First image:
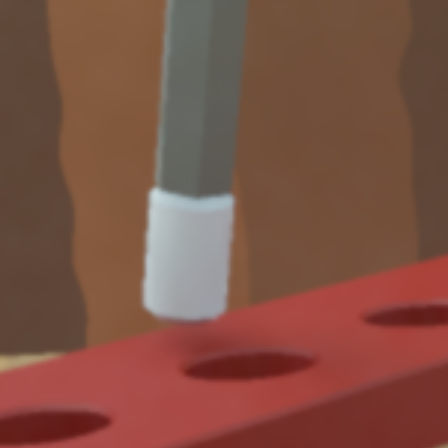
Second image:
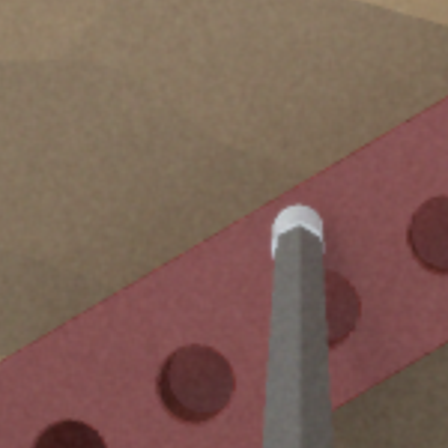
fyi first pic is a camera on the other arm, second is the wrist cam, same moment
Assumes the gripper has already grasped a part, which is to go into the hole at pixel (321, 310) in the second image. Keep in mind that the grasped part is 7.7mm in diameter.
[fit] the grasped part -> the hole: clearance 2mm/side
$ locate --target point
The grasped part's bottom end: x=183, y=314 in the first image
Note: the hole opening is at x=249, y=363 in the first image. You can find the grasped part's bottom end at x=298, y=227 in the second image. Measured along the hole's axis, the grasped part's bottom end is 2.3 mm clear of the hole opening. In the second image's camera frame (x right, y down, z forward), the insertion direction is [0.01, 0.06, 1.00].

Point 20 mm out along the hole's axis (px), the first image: x=230, y=135
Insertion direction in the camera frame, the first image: [0.08, 0.96, 0.26]
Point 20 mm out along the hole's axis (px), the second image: x=305, y=330
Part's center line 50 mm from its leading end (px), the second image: x=297, y=336
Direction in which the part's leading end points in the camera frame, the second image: [-0.11, -0.11, 0.99]
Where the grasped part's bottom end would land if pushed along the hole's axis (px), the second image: x=300, y=226
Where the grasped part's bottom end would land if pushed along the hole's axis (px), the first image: x=186, y=338
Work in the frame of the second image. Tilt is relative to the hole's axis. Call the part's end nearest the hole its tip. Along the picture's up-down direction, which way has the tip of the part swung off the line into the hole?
Upward
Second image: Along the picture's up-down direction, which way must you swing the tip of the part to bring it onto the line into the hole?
Downward
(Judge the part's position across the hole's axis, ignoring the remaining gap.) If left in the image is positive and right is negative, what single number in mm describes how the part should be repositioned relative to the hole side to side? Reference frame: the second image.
-3.4 mm
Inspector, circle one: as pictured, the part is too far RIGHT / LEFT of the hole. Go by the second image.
Left
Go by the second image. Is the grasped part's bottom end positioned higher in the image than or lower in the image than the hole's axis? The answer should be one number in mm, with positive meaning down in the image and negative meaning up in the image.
-13.1
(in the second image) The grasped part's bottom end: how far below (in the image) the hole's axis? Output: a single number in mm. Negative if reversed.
-13.1
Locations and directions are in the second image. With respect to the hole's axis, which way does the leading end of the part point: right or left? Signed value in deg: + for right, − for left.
-7
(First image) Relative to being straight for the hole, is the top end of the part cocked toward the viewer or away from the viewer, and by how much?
Toward the viewer, 9°
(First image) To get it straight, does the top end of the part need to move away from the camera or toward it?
Away
